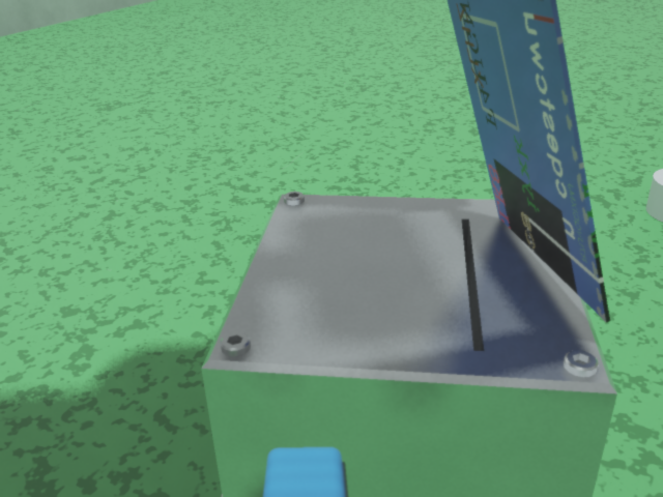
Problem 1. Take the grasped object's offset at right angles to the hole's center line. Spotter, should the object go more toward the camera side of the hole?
Yes
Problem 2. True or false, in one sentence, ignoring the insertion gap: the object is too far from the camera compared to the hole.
True, it is too far from the camera.
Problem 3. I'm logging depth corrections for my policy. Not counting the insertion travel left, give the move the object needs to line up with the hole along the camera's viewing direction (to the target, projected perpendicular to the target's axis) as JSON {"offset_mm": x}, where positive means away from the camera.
{"offset_mm": -4.8}
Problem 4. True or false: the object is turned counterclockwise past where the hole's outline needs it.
True
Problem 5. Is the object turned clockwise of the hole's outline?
No.
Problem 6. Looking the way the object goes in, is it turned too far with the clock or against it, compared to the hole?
Against it
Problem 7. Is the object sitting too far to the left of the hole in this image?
No
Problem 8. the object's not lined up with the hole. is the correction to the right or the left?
to the left
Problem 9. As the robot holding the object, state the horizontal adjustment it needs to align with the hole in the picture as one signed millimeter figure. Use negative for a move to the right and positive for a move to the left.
+15.9 mm
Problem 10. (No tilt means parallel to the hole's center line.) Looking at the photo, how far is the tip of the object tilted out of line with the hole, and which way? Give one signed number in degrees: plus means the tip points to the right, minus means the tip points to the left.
17°
